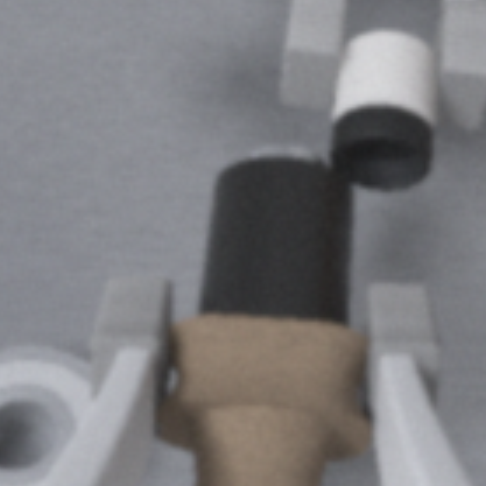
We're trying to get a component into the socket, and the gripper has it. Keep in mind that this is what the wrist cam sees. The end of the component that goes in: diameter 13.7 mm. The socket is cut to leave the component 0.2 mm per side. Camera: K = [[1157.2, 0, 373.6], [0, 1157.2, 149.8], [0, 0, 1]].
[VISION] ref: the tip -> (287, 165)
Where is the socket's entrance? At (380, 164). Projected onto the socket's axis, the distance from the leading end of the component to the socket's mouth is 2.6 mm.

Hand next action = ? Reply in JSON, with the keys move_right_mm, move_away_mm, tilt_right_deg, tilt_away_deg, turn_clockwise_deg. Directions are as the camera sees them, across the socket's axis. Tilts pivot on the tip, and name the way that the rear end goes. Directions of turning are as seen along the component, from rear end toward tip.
{"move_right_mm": 15.6, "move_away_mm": 0.5, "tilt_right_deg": -2, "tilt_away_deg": -1, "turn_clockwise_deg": 0}
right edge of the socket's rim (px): (421, 169)
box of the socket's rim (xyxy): [339, 141, 421, 187]
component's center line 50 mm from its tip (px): (260, 456)
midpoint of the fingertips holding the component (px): (269, 326)
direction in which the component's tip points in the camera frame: [0.04, -0.84, 0.55]
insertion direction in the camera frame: [0.08, -0.82, 0.56]
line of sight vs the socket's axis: 57°
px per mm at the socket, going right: 5.9
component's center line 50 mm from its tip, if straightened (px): (246, 453)
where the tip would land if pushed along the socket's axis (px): (289, 153)
